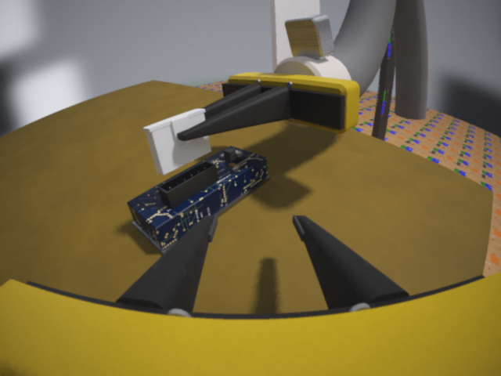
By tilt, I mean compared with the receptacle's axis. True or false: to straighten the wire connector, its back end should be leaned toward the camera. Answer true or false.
true
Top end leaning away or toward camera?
away
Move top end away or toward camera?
toward
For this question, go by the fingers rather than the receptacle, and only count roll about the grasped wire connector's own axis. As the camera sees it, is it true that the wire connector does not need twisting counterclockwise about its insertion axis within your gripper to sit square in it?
Yes
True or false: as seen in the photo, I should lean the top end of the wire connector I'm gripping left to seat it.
False
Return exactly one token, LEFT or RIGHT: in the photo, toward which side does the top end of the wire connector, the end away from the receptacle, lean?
LEFT
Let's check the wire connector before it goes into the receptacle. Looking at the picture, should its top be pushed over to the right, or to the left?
Right
